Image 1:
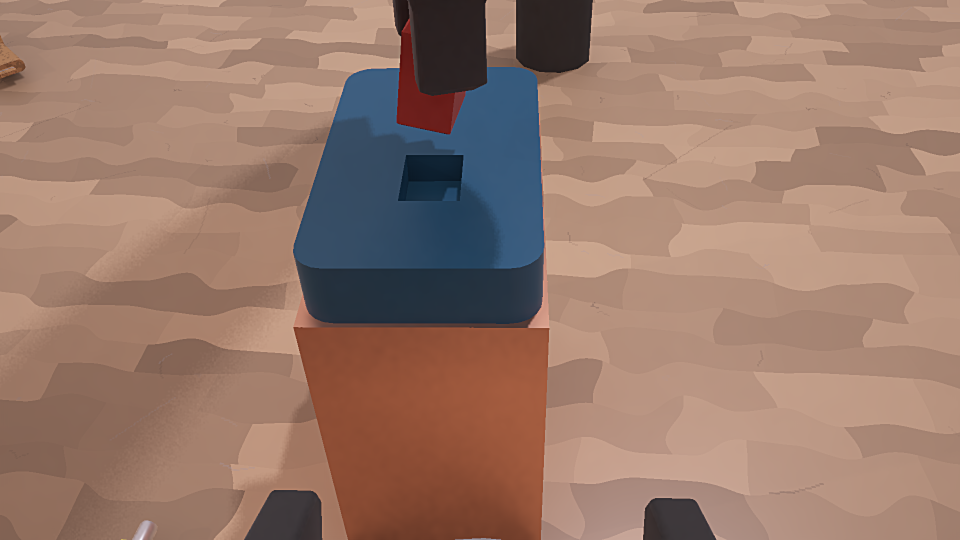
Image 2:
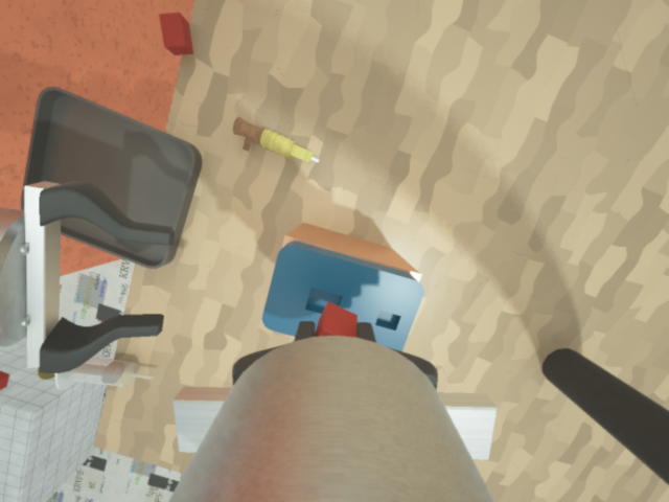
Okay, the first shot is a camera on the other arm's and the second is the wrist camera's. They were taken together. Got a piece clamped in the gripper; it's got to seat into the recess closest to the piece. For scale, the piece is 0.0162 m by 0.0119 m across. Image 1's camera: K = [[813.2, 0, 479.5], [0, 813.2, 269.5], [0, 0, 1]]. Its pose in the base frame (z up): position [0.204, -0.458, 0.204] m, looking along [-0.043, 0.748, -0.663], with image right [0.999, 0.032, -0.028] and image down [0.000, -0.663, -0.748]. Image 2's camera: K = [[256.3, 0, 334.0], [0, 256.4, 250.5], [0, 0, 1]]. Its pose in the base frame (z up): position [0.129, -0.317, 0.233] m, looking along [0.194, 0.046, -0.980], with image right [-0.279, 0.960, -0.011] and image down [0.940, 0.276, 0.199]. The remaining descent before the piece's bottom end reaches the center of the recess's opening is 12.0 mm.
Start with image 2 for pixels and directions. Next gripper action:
Tilt the piece's back end 4° to the right and 8° toward the viewer, pivoting on its leading end. Turn it 9° anticlockwise, as seen from its back end. Move the piece 8.0 mm to the left and 1.9 mm toward the viewer. Then push it straight in.

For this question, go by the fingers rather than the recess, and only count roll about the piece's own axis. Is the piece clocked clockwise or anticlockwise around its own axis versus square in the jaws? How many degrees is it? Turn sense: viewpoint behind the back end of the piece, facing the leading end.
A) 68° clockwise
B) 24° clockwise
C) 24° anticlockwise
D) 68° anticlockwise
B
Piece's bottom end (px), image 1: (431, 111)
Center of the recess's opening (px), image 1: (431, 177)
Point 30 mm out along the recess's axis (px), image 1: (421, 53)
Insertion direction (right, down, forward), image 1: [0.03, 0.75, 0.66]
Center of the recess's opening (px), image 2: (323, 302)
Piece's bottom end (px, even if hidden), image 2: (337, 316)
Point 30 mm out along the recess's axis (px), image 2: (320, 329)
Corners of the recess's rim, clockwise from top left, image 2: (311, 287), (342, 296), (335, 317), (304, 309)
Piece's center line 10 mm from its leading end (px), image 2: (336, 328)
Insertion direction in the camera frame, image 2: [0.01, -0.20, 0.98]
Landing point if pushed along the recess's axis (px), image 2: (337, 306)
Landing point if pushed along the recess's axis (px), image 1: (435, 156)

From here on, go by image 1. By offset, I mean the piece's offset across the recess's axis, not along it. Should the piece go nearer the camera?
Yes

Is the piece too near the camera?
No
